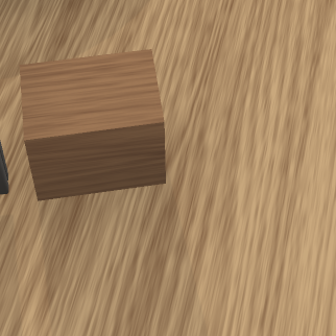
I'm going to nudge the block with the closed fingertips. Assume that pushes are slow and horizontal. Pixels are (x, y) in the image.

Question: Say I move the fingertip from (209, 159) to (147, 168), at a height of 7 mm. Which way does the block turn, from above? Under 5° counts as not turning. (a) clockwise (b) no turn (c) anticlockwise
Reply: a

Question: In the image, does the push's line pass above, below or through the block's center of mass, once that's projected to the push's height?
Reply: Below it

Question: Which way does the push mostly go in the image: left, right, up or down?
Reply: left
